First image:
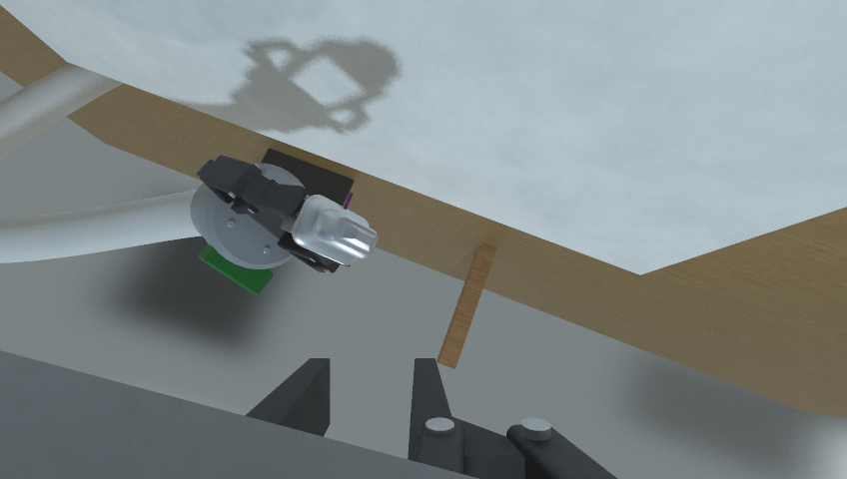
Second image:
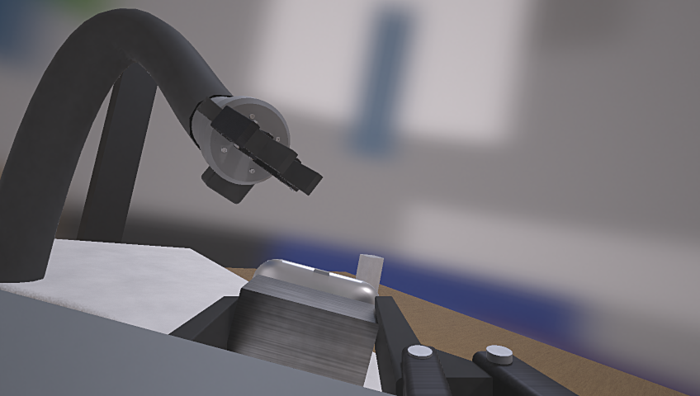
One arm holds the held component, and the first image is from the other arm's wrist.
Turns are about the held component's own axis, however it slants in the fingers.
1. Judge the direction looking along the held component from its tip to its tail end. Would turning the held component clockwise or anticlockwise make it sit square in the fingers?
clockwise
